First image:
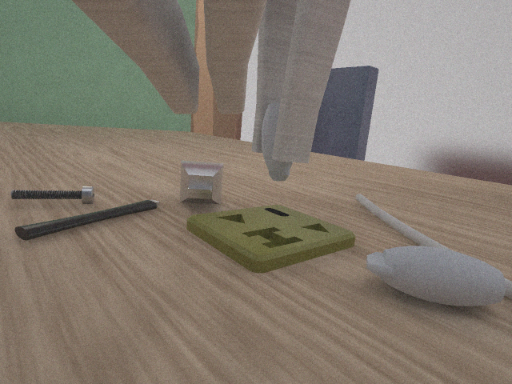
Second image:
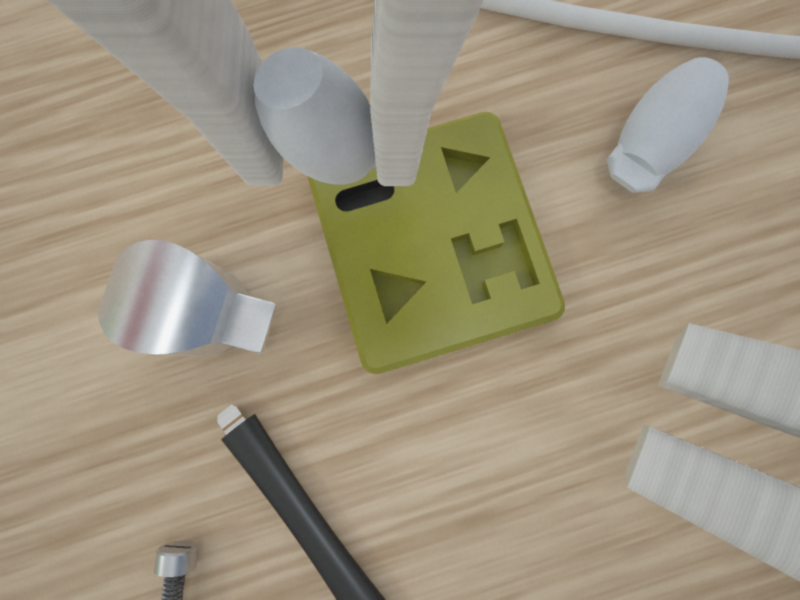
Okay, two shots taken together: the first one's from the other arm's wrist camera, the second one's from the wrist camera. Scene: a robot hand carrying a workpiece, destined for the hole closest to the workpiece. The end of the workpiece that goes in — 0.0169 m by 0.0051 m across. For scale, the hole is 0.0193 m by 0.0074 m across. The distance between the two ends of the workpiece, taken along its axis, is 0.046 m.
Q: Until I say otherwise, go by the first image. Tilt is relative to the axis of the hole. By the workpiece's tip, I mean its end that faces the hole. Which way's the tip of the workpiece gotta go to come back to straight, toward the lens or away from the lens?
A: Away

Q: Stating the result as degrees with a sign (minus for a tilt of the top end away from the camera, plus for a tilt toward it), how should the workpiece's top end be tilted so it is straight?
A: +7°

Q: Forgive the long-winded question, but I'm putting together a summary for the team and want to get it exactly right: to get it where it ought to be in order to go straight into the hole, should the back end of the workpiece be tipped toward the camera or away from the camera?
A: Toward

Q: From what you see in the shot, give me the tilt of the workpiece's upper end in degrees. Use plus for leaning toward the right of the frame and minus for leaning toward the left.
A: -6°

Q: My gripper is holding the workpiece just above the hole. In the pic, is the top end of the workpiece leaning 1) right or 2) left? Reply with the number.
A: 2

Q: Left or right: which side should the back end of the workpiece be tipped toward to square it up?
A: Right
